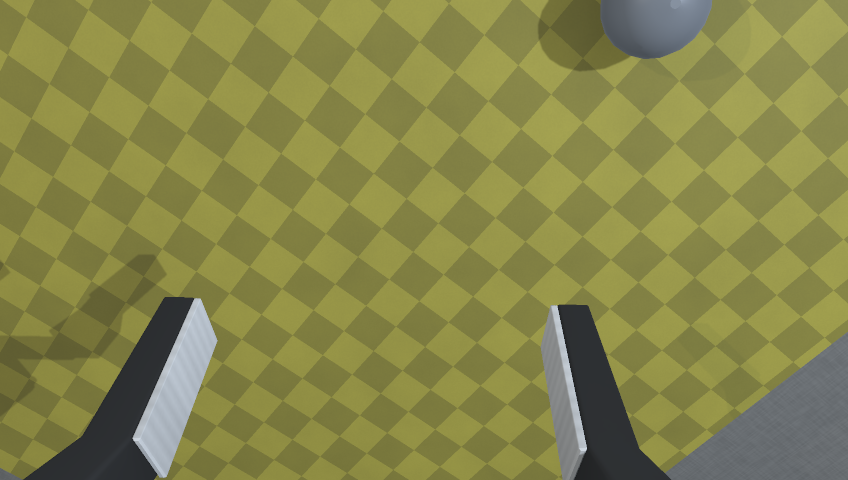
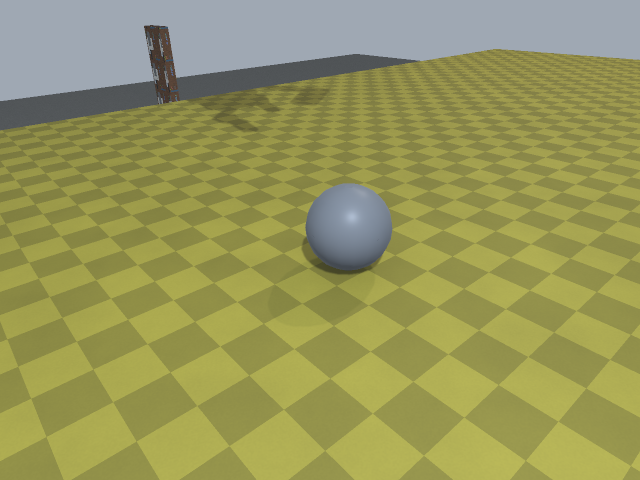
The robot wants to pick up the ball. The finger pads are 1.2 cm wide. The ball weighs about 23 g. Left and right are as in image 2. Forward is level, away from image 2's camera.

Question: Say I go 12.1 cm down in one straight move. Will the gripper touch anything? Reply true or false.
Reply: false
